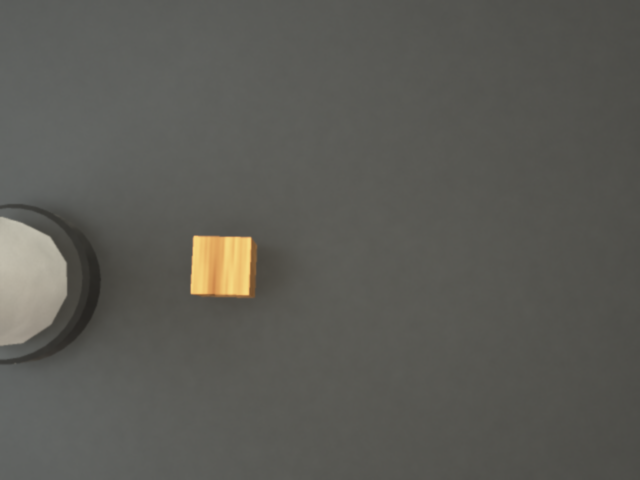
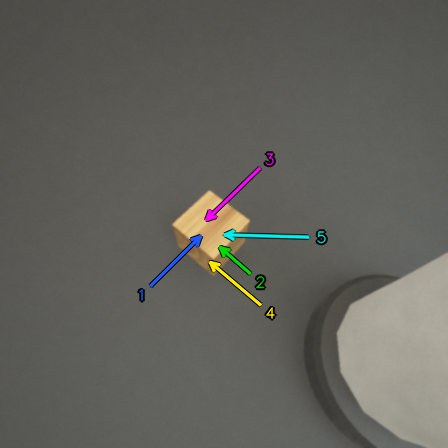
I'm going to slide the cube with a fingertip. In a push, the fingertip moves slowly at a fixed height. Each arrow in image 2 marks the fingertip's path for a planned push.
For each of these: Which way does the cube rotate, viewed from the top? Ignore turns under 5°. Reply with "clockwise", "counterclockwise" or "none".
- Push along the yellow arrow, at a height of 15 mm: clockwise
